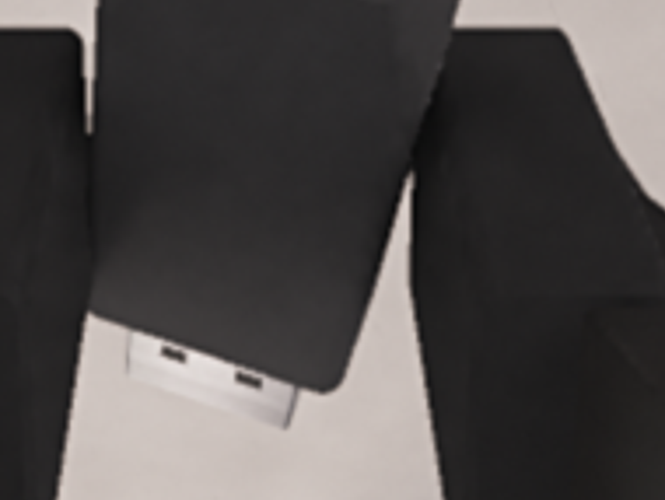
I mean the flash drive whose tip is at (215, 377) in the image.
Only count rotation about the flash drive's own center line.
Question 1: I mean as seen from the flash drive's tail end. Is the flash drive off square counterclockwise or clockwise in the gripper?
clockwise
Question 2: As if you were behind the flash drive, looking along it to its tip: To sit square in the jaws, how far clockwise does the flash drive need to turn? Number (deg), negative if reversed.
-19
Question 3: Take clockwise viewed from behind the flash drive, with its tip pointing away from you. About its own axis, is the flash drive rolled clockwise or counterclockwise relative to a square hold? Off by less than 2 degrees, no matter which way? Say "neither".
clockwise
